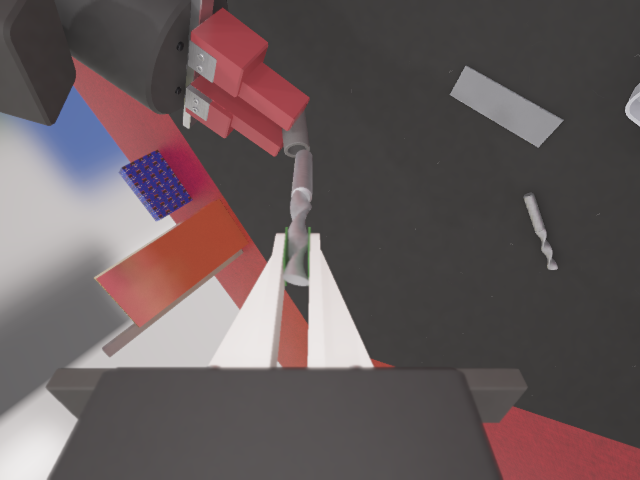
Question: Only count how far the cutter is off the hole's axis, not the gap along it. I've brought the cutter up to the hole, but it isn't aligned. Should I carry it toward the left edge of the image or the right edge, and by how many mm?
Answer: The left edge, 3.9 mm
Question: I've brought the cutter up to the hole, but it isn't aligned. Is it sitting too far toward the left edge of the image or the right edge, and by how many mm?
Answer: The right edge, 3.9 mm
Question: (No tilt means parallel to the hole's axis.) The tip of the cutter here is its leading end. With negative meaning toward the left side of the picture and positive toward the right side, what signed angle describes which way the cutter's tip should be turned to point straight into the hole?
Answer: -5°
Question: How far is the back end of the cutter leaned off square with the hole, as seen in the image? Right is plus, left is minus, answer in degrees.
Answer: -5°
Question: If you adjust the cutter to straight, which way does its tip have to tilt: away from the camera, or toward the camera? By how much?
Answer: Toward the camera, 33 degrees
